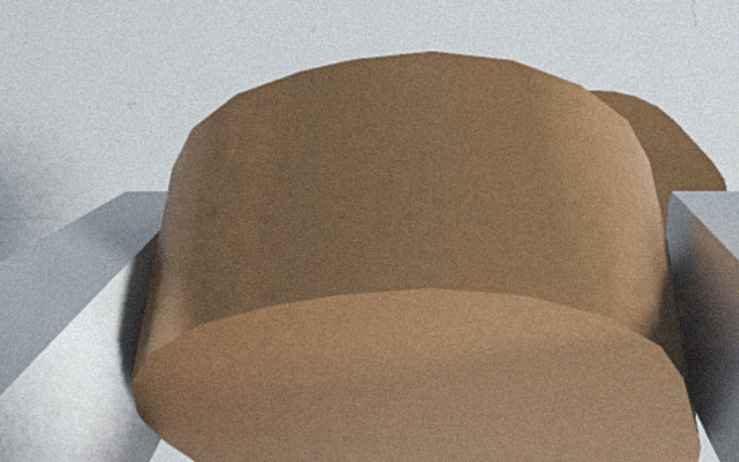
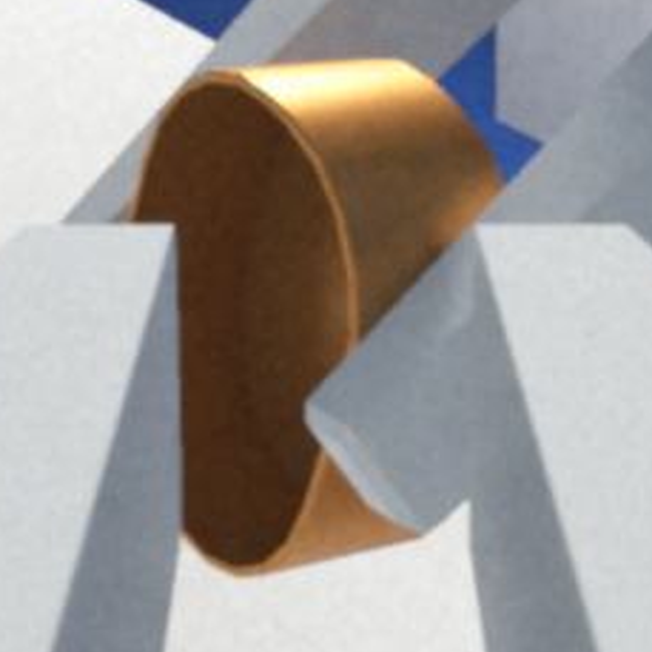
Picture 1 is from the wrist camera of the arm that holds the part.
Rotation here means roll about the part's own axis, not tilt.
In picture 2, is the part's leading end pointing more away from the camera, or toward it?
toward

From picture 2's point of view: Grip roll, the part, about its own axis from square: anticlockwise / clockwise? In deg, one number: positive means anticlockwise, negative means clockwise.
-18

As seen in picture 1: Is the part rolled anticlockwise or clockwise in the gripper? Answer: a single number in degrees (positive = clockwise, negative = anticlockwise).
-18

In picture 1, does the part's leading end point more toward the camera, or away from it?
away
